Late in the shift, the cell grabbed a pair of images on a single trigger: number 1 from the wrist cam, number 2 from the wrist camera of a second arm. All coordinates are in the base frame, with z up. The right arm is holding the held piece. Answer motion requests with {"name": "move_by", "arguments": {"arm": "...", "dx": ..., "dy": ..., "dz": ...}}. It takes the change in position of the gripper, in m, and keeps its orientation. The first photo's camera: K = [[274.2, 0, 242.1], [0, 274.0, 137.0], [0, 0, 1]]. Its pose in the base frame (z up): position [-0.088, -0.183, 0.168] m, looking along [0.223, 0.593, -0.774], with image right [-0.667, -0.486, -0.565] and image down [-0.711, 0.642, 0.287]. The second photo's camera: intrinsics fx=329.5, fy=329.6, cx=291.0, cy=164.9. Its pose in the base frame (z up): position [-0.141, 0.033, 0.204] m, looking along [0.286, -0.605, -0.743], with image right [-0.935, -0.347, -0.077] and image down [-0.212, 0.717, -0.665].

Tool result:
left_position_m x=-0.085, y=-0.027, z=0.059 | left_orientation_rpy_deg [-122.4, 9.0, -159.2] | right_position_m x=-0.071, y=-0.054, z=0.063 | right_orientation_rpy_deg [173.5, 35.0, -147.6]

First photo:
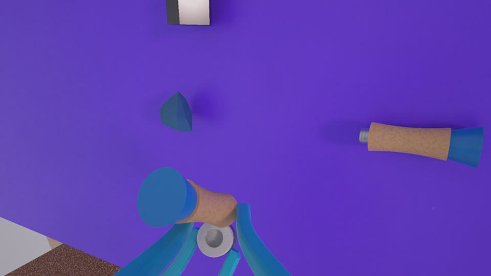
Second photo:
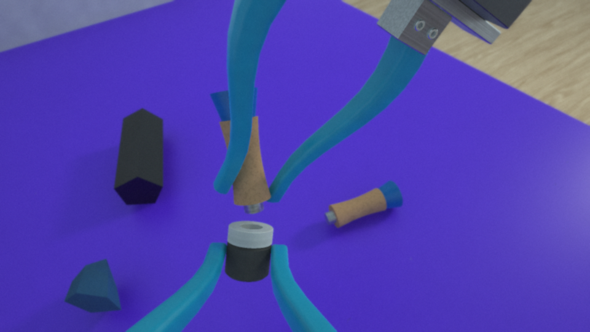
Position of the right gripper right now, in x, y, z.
x=-0.071, y=-0.054, z=0.063

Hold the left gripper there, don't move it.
{"name": "move_by", "arguments": {"arm": "left", "dx": 0.000, "dy": 0.000, "dz": 0.000}}
